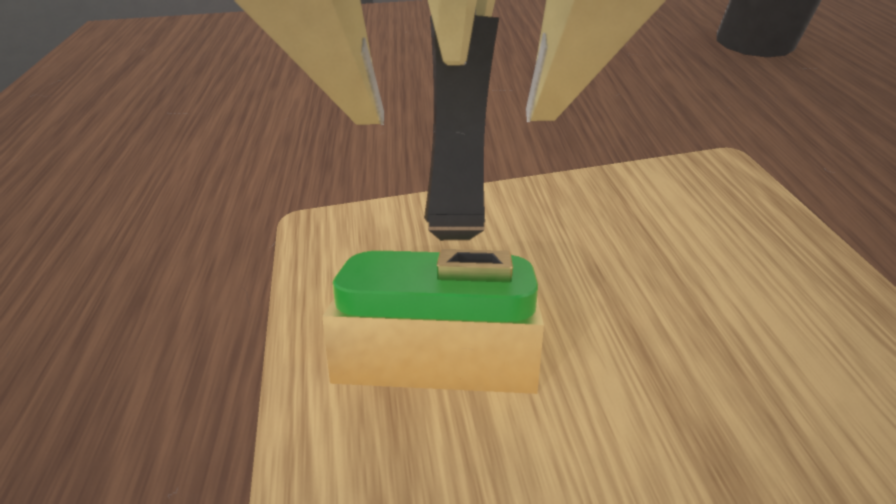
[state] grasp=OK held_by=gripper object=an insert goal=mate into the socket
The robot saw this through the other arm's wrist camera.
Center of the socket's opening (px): (474,257)
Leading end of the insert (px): (453,238)
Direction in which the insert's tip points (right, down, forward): [-0.04, 0.96, 0.27]
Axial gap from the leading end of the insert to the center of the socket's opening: 11 mm
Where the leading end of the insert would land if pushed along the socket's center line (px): (453,264)
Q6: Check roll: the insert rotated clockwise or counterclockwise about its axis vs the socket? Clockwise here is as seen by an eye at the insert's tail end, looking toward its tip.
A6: Counterclockwise
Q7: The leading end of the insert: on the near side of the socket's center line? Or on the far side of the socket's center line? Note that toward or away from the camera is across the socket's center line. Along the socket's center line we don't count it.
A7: Near side
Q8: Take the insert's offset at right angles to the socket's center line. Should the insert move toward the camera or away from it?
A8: away
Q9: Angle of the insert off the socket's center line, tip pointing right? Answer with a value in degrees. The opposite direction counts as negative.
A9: -2
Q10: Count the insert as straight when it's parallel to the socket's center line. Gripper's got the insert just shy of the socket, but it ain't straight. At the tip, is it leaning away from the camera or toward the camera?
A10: Toward
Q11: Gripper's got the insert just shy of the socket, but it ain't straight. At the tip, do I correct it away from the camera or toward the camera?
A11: Away
